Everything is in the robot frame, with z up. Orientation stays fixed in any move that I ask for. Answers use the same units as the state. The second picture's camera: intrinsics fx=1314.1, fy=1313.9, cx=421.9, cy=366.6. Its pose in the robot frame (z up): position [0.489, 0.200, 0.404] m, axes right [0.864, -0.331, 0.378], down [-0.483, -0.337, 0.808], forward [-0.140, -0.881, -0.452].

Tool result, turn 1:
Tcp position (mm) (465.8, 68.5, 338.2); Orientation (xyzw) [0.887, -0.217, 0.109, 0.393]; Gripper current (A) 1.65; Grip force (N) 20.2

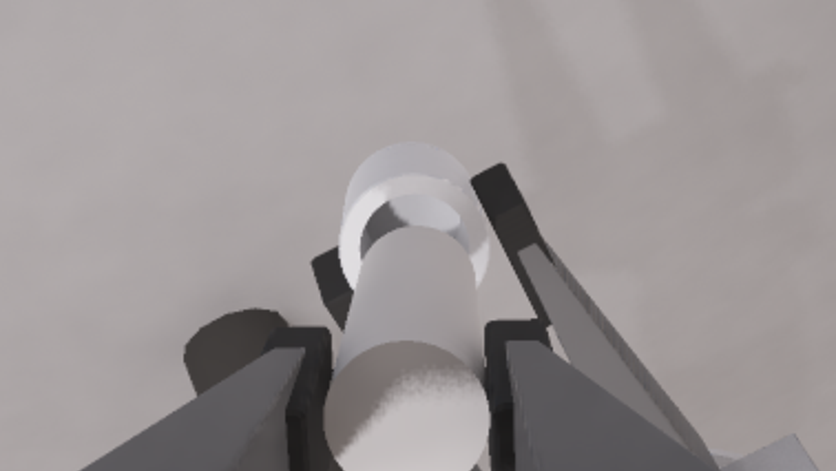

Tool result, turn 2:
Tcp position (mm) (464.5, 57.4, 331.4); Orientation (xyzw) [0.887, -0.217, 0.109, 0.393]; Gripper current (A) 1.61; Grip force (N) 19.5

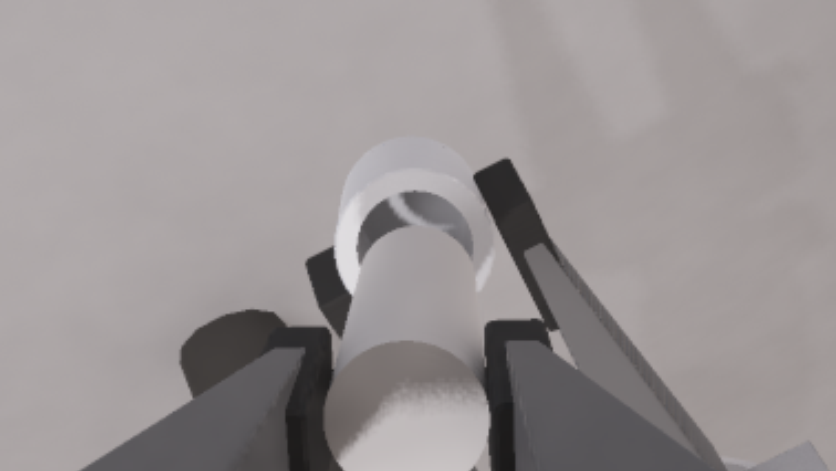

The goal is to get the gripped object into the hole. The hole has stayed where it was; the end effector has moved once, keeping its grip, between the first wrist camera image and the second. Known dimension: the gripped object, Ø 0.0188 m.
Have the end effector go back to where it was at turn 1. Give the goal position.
(465.8, 68.5, 338.2)
